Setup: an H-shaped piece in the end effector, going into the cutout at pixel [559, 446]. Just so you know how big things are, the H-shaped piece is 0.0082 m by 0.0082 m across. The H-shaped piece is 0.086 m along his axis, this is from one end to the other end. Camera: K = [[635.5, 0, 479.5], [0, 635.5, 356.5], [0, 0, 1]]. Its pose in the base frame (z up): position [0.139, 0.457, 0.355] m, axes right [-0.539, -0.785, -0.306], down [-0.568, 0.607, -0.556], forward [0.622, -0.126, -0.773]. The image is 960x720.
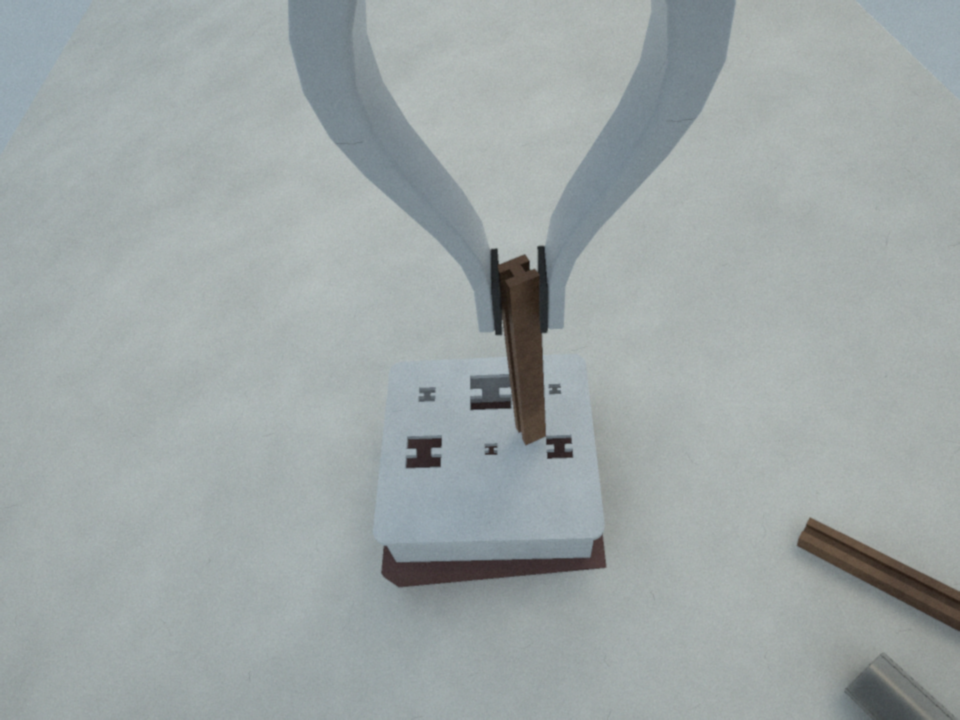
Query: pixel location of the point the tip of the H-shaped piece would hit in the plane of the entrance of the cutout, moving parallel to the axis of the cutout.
[530, 437]
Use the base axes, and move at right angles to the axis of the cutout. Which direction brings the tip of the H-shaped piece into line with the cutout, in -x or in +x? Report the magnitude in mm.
9 mm -x
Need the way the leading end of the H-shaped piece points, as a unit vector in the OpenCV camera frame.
[0.10, 0.56, 0.82]
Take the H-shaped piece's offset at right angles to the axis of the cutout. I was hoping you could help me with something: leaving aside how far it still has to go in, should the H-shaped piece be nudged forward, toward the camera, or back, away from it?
forward
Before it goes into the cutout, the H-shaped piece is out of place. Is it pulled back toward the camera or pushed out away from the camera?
Pushed out
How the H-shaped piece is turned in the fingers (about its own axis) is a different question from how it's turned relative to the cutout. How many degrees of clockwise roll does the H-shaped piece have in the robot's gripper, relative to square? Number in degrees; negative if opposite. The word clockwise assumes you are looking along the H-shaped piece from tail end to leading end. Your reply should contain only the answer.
-24
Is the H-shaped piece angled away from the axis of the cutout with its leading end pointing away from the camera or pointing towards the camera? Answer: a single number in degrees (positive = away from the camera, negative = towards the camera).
1
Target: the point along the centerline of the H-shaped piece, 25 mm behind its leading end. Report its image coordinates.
[527, 396]
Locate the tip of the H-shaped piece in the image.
[530, 431]
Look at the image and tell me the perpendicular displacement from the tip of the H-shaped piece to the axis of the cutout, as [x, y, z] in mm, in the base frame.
[-8.9, -5.8, -2.3]
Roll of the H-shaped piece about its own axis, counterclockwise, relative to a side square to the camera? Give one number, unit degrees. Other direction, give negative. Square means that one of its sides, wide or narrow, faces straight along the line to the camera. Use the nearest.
22
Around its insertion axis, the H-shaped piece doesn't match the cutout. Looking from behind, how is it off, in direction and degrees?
Counter-clockwise by 24°
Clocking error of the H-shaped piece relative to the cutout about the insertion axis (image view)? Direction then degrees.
CCW 24 deg
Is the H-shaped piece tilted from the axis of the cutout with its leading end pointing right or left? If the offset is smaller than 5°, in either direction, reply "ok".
ok
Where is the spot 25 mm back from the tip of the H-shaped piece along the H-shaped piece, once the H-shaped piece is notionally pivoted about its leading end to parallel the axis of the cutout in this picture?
[529, 394]
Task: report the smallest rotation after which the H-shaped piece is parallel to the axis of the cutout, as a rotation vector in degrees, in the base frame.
[2, 0, 0]
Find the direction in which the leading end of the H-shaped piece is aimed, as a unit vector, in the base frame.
[0.14, 0.16, -0.98]
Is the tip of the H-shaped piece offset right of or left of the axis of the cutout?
Left
